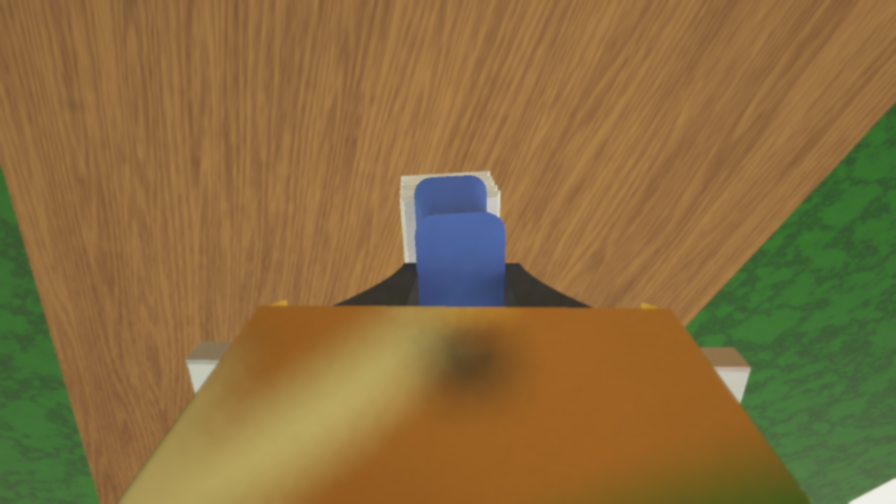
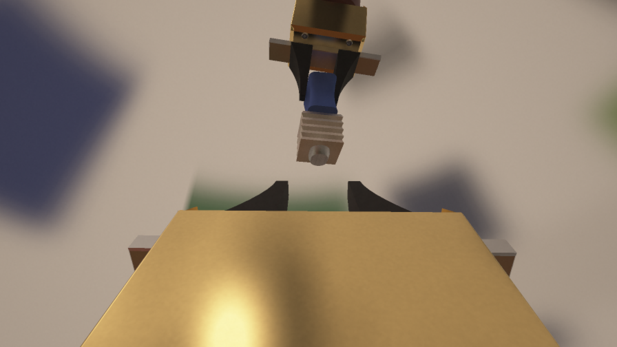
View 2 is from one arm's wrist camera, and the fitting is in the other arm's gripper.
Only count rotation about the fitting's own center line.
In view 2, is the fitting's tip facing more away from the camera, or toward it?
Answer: toward
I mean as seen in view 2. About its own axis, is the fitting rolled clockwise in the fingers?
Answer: yes
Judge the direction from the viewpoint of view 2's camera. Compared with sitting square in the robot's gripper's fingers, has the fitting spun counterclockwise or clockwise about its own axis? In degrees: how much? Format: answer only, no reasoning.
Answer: 1.8 degrees clockwise
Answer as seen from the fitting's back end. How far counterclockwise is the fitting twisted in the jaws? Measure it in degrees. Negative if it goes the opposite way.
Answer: +1.8
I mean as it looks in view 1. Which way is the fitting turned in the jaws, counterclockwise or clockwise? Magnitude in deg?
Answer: 1.8 degrees counterclockwise
